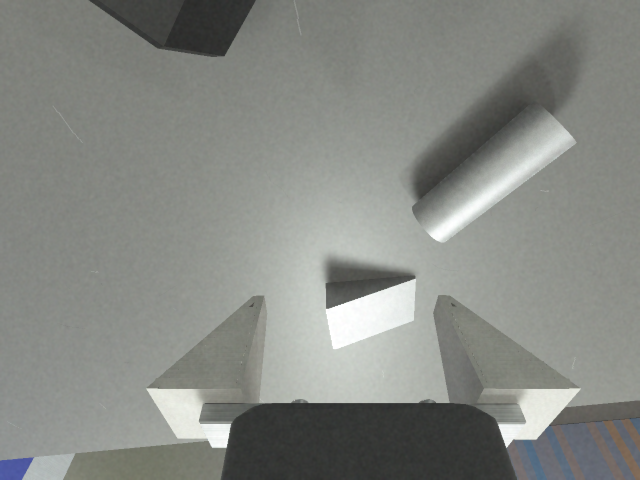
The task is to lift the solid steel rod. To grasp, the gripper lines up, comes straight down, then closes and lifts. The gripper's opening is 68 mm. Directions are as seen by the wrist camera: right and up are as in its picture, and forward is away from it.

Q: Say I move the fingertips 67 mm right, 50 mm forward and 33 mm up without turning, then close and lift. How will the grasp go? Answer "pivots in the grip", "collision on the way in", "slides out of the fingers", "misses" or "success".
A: slides out of the fingers

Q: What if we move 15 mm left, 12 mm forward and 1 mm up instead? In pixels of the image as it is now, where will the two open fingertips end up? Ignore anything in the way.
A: (235, 296) and (392, 296)

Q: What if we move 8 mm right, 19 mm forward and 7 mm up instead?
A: (288, 282) and (438, 281)

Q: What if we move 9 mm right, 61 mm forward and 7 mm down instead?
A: (297, 298) and (418, 297)
